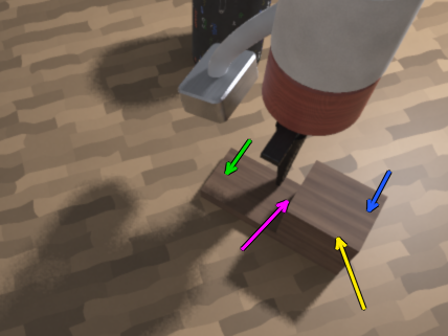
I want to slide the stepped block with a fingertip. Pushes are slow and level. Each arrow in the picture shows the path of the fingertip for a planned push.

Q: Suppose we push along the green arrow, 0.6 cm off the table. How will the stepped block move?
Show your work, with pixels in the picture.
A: The push goes from (249, 140) to (227, 172).
In the picture, it goes mostly down.
The center of mass is at (309, 212). Projected to the push's height, it's at (304, 221).
The push's line passes left of the center of mass.
Pushing down, left of the center of mass, turns it counterclockwise.
Answer: It slides, and turns counterclockwise by about 15° (seen from above).
